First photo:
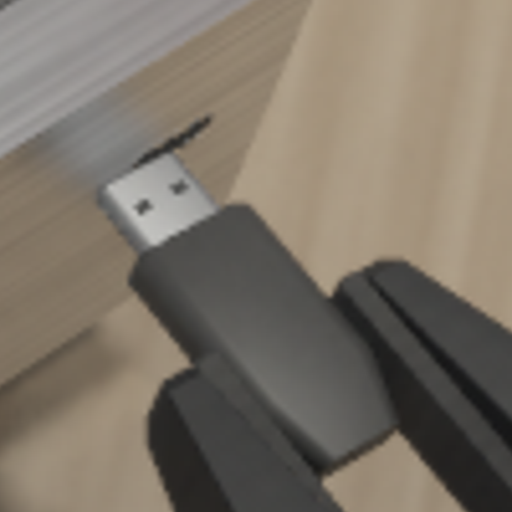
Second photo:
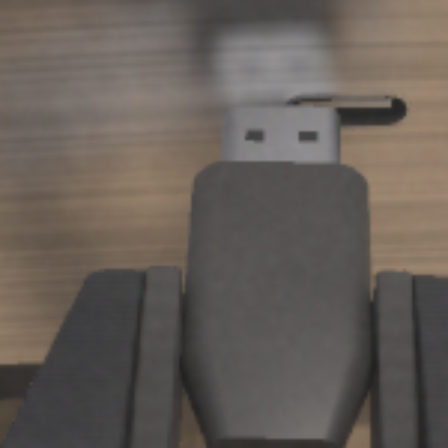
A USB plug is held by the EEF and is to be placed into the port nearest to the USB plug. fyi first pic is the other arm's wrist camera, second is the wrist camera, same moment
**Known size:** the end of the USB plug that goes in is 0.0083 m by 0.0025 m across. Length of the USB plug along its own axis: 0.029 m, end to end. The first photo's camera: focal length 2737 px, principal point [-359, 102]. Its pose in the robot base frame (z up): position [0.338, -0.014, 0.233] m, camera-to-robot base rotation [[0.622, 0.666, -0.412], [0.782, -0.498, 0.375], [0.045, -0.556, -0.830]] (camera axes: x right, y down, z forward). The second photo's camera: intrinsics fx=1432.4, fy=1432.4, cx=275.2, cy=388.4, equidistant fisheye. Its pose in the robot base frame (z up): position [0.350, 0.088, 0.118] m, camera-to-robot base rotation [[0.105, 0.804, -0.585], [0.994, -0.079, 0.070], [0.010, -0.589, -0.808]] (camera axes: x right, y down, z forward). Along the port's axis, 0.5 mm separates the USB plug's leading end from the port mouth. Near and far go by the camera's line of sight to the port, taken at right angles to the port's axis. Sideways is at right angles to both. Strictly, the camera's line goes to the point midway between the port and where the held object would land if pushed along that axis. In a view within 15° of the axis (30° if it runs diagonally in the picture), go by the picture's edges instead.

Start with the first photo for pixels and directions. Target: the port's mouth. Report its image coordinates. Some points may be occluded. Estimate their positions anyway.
[172, 144]
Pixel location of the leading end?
[133, 175]
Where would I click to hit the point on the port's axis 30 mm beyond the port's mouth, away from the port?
[432, 414]
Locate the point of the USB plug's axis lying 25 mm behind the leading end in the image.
[328, 415]
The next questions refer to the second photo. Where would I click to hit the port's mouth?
[347, 111]
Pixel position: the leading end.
[282, 116]
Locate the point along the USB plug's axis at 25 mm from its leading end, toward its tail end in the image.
[276, 403]
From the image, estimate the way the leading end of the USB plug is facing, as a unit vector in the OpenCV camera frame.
[0.02, -0.81, 0.58]
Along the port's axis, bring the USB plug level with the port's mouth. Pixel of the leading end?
[281, 112]
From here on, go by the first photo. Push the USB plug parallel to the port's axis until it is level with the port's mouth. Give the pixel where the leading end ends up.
[129, 171]
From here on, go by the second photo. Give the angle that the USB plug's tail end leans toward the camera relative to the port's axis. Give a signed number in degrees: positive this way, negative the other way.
0
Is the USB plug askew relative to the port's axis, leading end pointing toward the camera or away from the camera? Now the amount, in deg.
0 degrees
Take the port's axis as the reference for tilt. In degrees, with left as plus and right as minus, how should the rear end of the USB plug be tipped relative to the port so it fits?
-4°
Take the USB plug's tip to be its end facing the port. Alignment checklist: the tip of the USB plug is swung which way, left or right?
right
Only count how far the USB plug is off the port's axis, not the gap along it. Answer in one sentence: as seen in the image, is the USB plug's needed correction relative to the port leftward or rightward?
Its needed correction is rightward.
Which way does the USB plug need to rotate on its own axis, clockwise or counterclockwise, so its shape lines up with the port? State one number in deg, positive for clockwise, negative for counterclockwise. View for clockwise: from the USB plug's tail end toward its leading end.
0
